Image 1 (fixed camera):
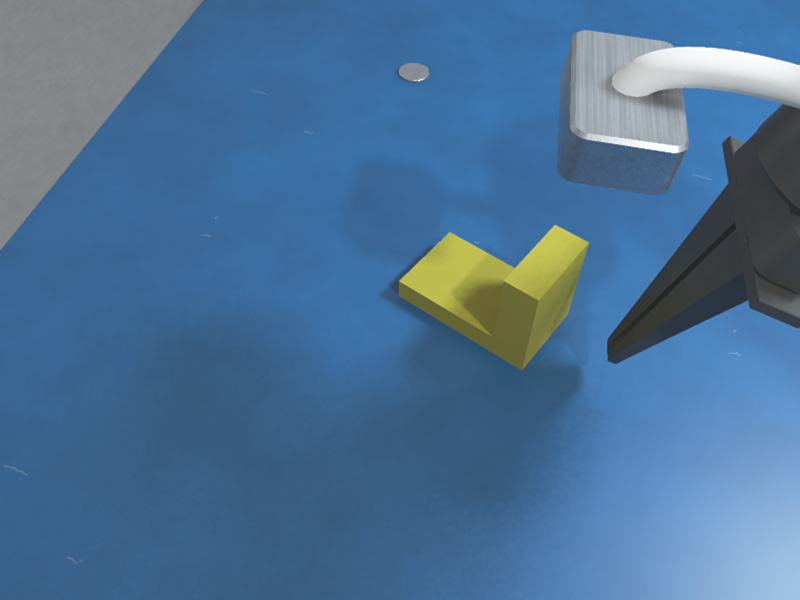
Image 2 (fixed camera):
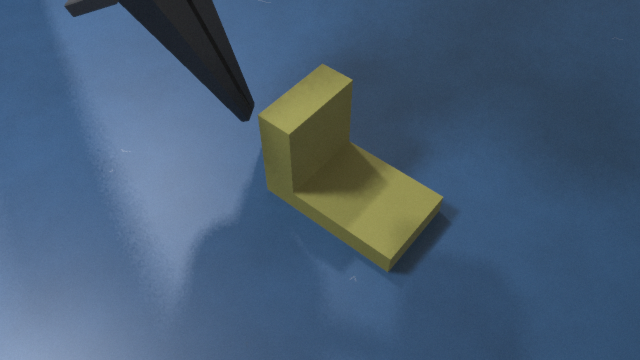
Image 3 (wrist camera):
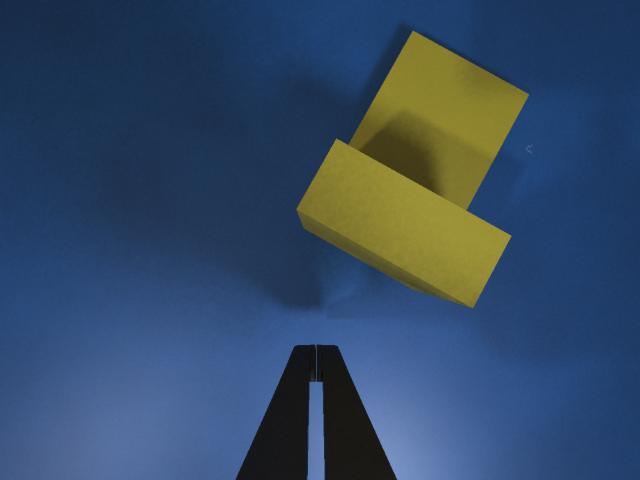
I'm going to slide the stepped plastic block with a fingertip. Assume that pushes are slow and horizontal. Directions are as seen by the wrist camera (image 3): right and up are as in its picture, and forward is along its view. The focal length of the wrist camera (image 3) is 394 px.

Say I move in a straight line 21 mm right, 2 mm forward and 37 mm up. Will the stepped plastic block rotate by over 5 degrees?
No

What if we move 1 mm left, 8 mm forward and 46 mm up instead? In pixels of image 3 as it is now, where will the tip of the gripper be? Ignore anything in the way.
(312, 216)

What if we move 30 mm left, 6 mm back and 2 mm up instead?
(224, 349)

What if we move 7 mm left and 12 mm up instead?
(294, 314)
